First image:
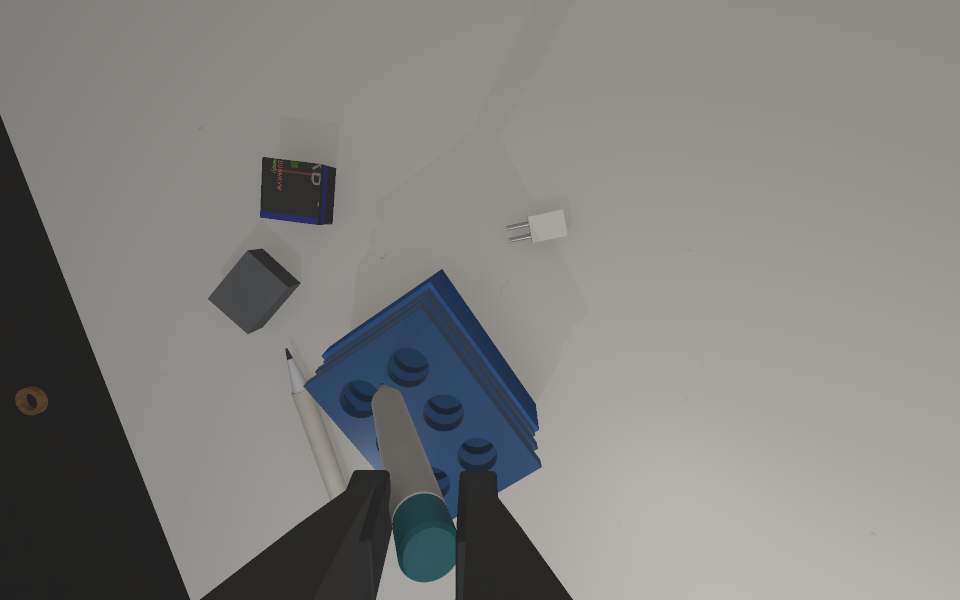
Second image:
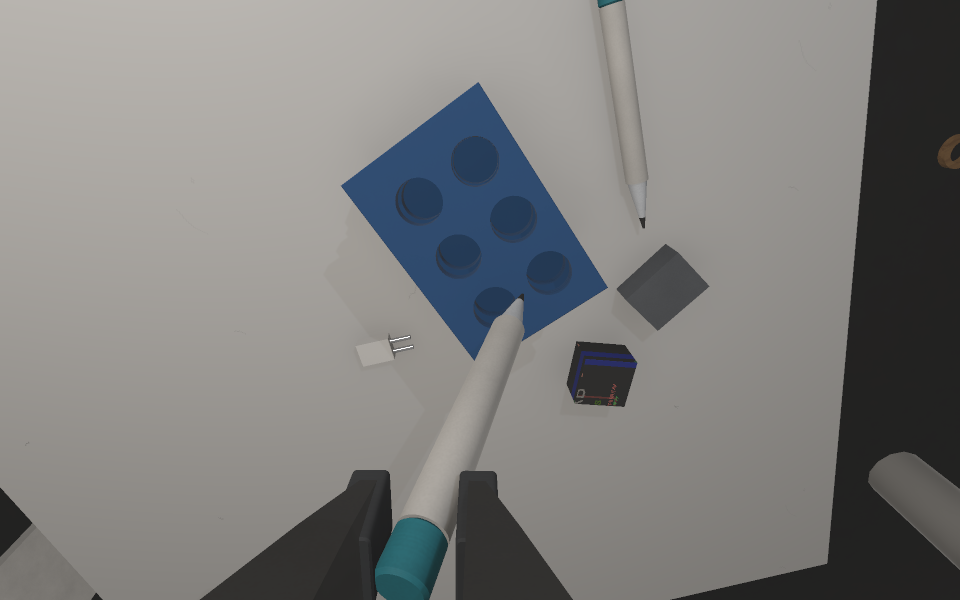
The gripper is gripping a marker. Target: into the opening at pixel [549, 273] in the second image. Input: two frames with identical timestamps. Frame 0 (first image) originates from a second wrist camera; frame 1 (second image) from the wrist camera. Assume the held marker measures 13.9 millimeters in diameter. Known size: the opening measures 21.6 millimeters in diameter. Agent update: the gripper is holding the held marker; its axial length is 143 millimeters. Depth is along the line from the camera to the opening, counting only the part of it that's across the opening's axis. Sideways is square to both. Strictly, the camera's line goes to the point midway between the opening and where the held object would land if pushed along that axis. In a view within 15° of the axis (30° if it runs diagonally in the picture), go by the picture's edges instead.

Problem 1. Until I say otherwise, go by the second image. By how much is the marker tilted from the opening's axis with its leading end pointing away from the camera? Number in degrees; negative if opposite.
-3.3

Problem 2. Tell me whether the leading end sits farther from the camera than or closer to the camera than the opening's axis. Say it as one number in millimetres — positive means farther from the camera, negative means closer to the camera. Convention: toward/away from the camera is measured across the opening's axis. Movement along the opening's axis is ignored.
+3.9

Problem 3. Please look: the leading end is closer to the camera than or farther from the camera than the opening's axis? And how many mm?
3.9 mm farther

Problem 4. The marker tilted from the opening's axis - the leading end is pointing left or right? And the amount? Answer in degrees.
18.6 degrees right

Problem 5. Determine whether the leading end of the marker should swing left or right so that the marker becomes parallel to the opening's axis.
Left
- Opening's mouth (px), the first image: (359, 399)
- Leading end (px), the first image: (382, 384)
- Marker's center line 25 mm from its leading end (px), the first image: (386, 398)
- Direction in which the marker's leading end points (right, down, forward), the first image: [-0.27, -0.08, 0.96]
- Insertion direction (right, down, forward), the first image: [0.00, -0.27, 0.96]
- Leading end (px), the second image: (522, 294)
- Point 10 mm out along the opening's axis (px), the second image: (552, 279)
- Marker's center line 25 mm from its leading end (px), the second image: (511, 321)
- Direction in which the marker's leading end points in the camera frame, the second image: [0.27, -0.47, 0.84]
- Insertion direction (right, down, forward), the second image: [0.00, -0.32, 0.95]
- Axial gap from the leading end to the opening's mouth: 2.7 mm
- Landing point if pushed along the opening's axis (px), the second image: (522, 292)
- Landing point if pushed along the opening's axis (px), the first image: (383, 382)
